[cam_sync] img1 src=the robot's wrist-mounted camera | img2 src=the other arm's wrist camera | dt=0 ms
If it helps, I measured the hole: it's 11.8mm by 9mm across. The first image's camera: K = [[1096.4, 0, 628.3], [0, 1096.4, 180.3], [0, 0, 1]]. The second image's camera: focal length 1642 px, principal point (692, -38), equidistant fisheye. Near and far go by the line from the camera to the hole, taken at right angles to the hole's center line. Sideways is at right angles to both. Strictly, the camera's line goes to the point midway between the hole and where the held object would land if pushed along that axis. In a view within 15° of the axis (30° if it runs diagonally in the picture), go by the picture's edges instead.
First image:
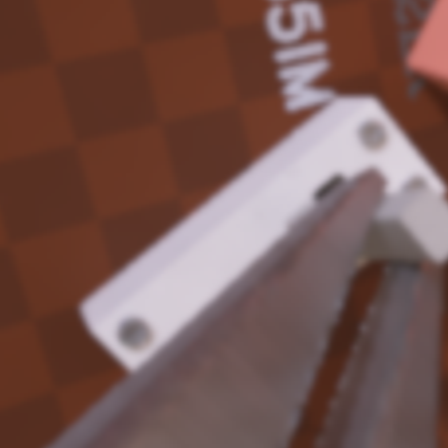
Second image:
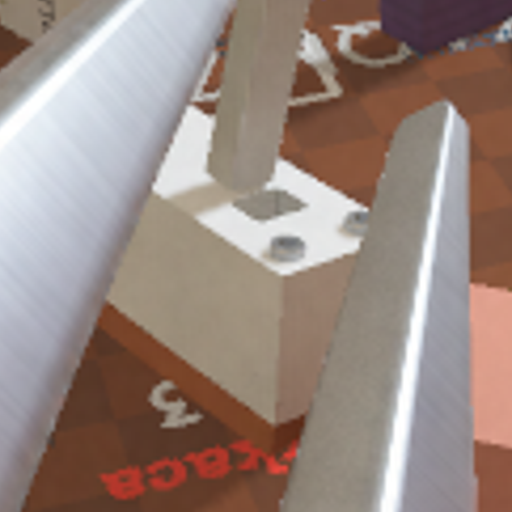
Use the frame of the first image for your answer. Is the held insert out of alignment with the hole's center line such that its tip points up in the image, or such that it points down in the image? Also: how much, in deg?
7 deg down
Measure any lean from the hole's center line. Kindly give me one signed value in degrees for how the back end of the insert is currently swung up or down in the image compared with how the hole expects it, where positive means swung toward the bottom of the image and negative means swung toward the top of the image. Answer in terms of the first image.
-7°
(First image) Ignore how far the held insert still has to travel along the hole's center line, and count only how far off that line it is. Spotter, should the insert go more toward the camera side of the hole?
No
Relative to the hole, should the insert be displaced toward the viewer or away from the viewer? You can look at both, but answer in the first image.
Away from the viewer
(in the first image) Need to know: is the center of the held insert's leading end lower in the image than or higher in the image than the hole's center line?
lower
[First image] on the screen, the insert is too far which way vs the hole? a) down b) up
a
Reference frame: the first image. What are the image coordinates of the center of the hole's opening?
(341, 202)
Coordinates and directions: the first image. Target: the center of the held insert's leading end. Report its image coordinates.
(312, 229)
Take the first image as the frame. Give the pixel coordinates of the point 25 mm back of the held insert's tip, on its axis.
(345, 227)
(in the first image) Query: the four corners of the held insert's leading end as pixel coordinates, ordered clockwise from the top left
(283, 223), (309, 199), (341, 235), (315, 258)
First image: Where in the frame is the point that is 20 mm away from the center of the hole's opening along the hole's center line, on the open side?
(367, 210)
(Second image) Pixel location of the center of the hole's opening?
(269, 204)
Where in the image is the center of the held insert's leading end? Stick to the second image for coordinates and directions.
(238, 175)
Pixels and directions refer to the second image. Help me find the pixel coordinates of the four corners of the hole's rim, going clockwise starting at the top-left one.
(227, 202), (279, 187), (312, 206), (259, 223)
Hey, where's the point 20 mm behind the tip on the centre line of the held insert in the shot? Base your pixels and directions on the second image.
(259, 72)
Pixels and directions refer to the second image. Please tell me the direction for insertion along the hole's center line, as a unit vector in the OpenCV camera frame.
[-0.16, 0.95, 0.28]
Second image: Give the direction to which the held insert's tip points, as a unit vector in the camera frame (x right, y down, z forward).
[-0.27, 0.93, 0.26]
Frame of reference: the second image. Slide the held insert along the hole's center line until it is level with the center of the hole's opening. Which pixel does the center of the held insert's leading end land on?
(238, 185)
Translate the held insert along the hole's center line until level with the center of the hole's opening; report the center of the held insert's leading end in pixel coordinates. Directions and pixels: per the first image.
(310, 228)
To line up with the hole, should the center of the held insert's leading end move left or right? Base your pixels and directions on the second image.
right
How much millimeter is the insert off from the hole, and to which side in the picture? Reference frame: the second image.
6 mm to the left
